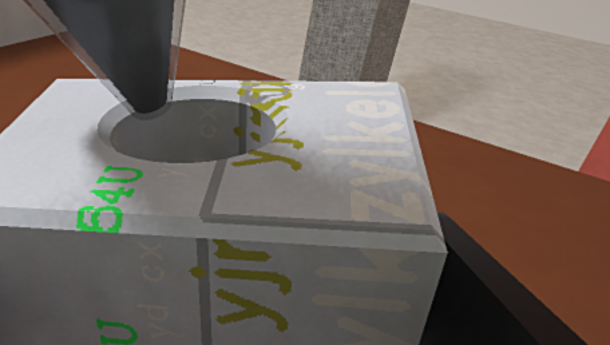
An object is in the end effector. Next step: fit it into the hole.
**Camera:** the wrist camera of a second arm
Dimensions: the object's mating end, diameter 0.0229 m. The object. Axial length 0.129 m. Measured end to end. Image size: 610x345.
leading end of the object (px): x=152, y=108
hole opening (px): x=191, y=119
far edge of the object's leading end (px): x=151, y=98
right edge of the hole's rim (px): x=275, y=113
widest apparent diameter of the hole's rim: 168 px
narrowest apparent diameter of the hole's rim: 67 px
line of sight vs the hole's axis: 68°
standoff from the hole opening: 1 mm
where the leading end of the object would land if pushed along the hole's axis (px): x=152, y=114
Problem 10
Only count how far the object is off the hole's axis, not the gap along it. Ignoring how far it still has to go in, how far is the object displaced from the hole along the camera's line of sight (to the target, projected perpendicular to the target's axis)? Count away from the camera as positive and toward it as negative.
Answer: +3 mm
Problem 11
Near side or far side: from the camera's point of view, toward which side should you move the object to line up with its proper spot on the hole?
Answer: Near side
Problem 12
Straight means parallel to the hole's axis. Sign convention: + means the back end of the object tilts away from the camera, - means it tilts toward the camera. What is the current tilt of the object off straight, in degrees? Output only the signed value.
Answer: -8
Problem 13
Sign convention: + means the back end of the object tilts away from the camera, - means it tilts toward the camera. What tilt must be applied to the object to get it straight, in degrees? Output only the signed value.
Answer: +8
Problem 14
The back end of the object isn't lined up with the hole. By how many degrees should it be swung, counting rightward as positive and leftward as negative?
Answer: +11°
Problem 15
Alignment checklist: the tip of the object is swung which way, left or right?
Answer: right
